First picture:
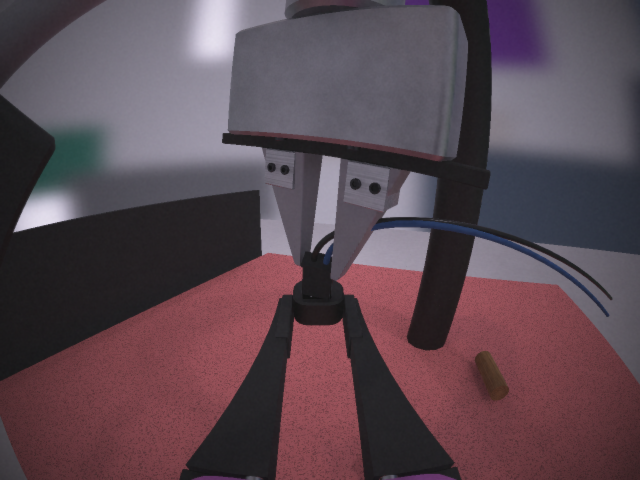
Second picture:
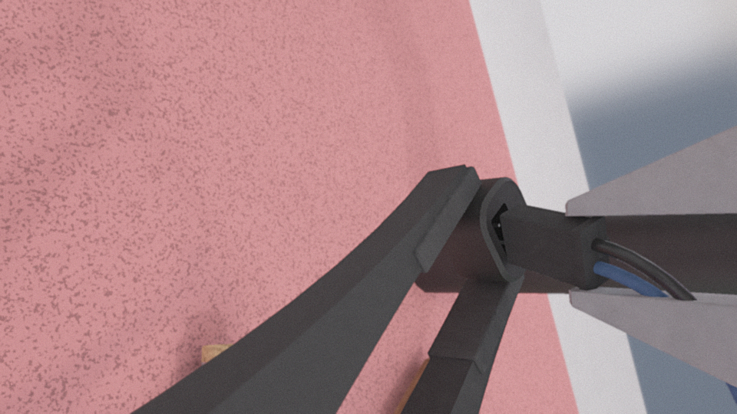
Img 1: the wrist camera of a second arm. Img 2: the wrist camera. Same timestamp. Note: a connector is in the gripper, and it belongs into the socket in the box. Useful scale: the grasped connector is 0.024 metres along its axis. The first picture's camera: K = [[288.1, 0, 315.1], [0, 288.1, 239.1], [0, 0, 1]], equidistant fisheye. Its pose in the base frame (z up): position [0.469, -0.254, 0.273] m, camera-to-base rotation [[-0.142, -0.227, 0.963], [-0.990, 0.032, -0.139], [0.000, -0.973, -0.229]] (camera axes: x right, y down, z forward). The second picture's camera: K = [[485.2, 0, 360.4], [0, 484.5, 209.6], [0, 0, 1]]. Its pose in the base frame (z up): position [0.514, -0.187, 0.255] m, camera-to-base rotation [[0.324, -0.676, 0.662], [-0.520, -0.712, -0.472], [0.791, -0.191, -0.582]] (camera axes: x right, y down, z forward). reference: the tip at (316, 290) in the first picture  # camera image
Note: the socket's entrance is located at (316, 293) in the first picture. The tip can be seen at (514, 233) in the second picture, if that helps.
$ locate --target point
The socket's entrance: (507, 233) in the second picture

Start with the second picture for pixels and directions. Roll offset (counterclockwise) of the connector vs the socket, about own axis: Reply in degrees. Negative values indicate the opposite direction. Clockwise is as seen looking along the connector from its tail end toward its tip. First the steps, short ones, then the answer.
Across its tip, its midline runs from (509, 208) to (518, 257)
Matched to the socket, that would run from (505, 211) to (522, 254)
So it's rolled about 12° clockwise
Answer: -12
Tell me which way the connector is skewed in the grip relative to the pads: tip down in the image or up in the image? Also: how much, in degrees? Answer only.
Up, 11 degrees
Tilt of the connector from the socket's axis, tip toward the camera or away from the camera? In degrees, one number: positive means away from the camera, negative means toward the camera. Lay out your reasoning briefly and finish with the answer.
If it were straight, the connector would be seen about 59° from end-on
It's seen about 50° from end-on
Its tail end leans 59 - 50 = 9° toward the camera, so its tip points away from the camera
Answer: 9
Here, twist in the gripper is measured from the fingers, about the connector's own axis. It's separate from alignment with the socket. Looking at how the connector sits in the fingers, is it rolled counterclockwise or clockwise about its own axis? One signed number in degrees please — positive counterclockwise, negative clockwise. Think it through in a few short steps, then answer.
Across its tip, its midline runs from (509, 208) to (518, 257)
Square in the fingers, that would run from (517, 206) to (511, 260)
So it's rolled about 21° counterclockwise
Answer: 21
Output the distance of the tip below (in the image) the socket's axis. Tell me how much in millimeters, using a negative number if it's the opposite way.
-0.1
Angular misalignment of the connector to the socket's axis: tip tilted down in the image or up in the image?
Up
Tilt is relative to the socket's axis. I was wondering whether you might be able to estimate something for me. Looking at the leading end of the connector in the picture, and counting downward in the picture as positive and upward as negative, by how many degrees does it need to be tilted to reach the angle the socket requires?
+12°
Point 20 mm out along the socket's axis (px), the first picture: (316, 262)
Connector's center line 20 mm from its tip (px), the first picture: (319, 266)
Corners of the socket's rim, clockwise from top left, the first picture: (302, 288), (330, 288), (331, 298), (302, 298)
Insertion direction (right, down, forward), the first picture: [0.00, 0.88, 0.47]
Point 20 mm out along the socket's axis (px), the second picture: (581, 233)
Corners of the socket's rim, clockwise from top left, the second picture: (504, 201), (524, 245), (511, 266), (490, 221)
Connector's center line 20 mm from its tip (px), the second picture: (580, 251)
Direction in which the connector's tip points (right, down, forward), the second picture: [-0.51, -0.17, 0.84]
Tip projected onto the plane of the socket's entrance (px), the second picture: (507, 233)
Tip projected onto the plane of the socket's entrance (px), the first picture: (316, 293)
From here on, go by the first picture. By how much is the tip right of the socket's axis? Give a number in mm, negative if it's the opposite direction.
0.0
